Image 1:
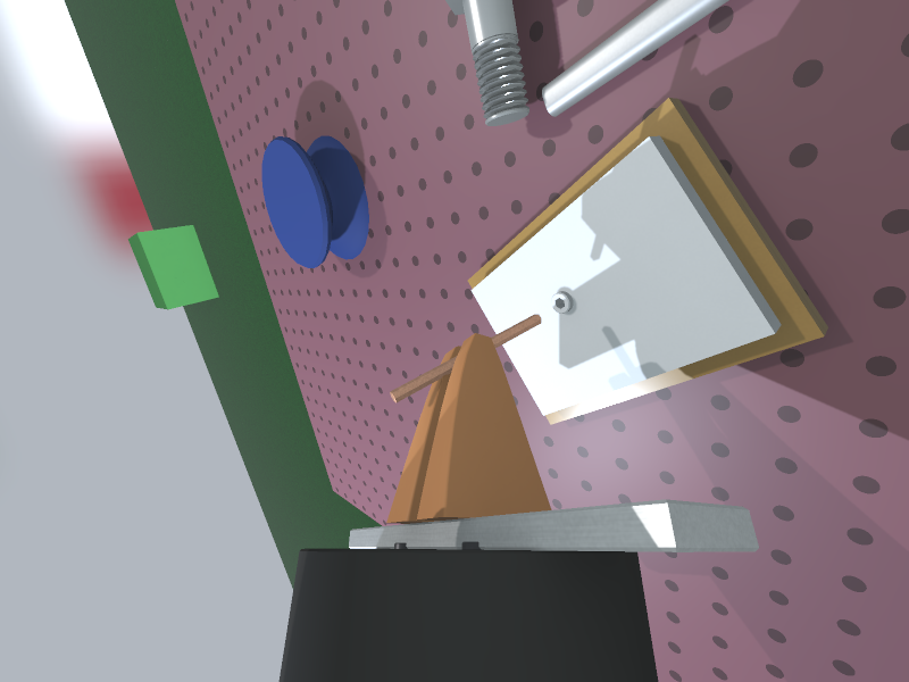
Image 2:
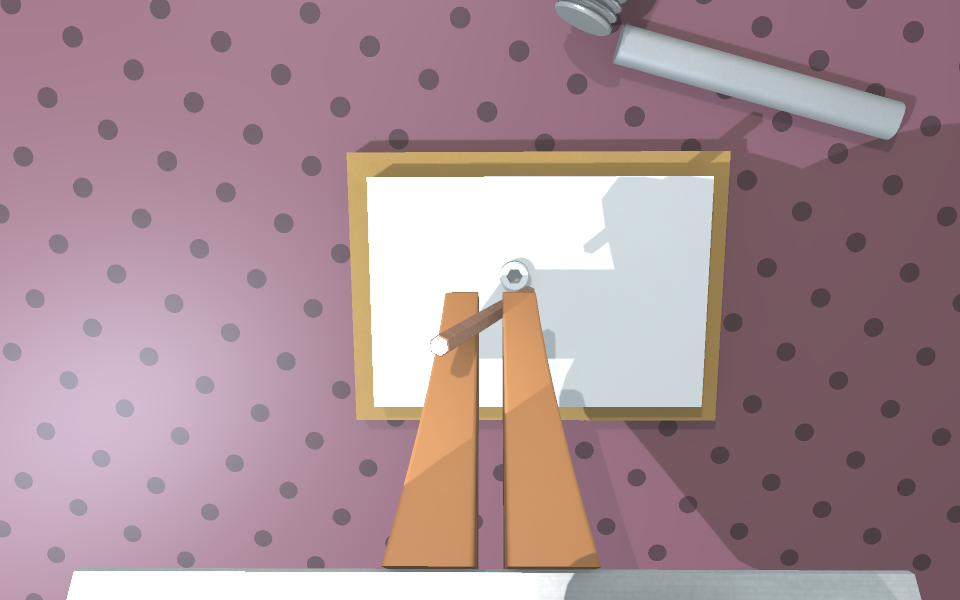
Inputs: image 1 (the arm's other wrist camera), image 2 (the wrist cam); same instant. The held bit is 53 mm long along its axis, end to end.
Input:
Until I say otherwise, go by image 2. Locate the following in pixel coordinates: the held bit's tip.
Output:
(528, 293)

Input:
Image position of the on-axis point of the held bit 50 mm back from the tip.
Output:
(446, 341)

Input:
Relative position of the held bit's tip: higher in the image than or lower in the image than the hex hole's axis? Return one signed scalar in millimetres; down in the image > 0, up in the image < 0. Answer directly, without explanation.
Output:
1

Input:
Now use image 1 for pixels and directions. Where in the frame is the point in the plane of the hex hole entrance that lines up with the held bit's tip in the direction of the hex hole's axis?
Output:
(567, 303)

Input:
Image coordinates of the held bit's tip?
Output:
(538, 318)

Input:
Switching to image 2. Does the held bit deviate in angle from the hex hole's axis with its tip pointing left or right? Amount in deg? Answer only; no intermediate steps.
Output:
right, 18 degrees

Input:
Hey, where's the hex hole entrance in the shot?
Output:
(514, 276)

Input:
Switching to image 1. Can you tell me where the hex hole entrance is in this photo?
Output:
(559, 303)

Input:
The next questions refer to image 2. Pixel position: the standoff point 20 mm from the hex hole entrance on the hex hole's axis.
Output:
(517, 288)

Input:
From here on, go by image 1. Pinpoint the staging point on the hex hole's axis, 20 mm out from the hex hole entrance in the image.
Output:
(525, 320)

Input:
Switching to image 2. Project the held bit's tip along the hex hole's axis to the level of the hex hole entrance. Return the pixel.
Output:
(524, 282)

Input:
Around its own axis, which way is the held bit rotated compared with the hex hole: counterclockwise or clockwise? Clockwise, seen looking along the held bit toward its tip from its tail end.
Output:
clockwise

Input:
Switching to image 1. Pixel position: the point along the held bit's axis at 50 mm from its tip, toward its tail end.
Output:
(402, 392)

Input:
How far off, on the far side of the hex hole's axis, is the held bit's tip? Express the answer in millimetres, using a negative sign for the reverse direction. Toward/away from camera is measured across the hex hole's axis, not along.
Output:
-3

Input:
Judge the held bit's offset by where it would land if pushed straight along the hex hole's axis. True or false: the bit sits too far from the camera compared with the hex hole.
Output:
False

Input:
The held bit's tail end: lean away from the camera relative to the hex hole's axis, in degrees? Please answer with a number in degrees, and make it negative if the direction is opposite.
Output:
18

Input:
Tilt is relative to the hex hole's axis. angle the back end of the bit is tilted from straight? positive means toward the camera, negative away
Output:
-18°
